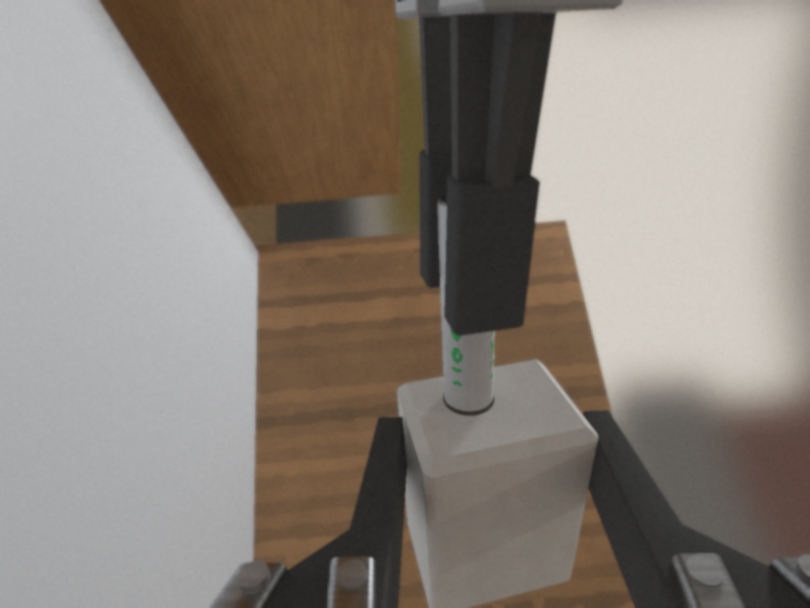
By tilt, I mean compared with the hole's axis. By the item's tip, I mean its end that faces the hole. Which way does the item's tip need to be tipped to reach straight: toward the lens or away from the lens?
Away from the lens, by 2.3°.
